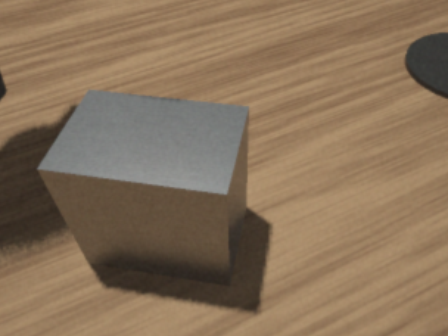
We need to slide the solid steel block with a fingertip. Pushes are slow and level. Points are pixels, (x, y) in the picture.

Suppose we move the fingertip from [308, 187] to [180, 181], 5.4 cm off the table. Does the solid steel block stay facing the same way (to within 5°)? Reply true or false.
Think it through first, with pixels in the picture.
In the picture, it goes mostly left.
The center of mass is at [161, 191]. Projected to the push's height, it's at [154, 159].
The push's line passes below the center of mass.
Pushing left, below the center of mass, turns it clockwise.
Answer: false
